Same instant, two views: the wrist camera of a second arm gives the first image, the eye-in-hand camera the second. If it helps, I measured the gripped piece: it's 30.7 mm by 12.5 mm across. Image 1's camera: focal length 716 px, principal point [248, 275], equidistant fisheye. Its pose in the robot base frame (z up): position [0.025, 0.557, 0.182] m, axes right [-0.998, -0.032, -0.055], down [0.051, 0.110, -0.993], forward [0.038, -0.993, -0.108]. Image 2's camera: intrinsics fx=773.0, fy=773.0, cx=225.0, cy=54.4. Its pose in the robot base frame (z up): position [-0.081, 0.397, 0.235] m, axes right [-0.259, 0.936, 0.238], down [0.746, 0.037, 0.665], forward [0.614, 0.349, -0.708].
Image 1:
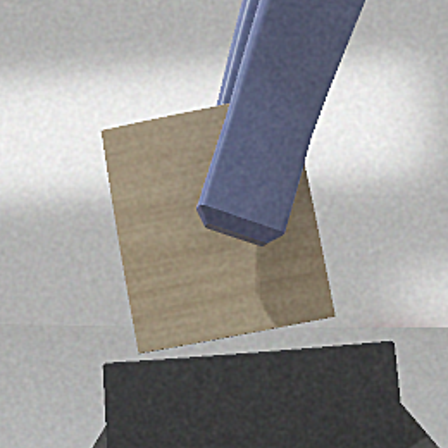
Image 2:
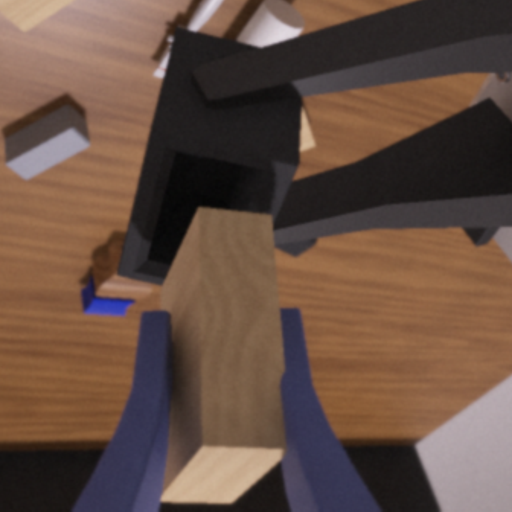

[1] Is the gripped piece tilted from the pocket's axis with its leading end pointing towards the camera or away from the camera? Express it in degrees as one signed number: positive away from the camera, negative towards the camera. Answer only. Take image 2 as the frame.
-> -8
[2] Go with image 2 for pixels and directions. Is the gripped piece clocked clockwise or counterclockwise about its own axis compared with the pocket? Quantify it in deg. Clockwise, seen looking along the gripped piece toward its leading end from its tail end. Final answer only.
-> 3° clockwise
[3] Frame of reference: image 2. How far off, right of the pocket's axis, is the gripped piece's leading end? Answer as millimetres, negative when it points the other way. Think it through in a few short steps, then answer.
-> Leading end at [212, 254], pocket at [199, 226]
Gap along the axis ≈ 4.2 mm
Pushed straight in, it lands at [215, 234]
Its miss has a component of 17.2 px right
Scale that way ≈ 5.48 px/mm
Offset = 17.2 / 5.48 = 3.1 mm
Final answer: 3.1
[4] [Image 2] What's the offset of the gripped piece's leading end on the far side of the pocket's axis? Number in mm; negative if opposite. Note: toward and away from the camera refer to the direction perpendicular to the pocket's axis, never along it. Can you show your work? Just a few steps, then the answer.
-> Image 2: leading end at [212, 254], pocket at [199, 226]
Image 1: leading end at [238, 335], pocket at [249, 362]
Let g be the gap along the axis, d the offset away from image 2's camera, and s the offset to the right in image 2
s ≈ 3.1 mm
In image 2 it looks 4.4 mm out along the axis: 0.8 g + 0.6 d - 0.01 s = 4.4
In image 1 it looks -1.4 mm across the axis (right is positive): -0.99 d + 0.11 s = -1.4
Solving: g = 4.2 mm, d = 1.8 mm
Final answer: 1.8
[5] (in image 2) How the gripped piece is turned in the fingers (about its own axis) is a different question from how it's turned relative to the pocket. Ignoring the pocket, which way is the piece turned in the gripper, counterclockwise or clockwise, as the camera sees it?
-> It's turned clockwise in the gripper.
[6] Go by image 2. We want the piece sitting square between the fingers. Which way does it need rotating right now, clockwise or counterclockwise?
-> It needs rotating counterclockwise, by 15°.
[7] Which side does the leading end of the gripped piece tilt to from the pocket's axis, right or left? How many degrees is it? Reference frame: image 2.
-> 9° left
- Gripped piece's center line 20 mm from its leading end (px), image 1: [215, 213]
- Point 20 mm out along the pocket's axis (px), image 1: [240, 245]
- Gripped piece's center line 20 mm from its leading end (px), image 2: [215, 367]
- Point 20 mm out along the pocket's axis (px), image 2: [182, 326]
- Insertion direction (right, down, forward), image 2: [0.11, -0.64, 0.76]
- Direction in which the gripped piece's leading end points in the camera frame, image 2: [-0.04, -0.75, 0.66]
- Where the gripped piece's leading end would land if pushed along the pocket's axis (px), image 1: [240, 360]
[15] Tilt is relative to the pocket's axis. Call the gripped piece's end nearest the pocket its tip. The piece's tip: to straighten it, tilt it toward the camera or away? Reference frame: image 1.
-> Toward, by 10°.
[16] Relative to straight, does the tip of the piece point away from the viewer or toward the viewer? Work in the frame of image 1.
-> away
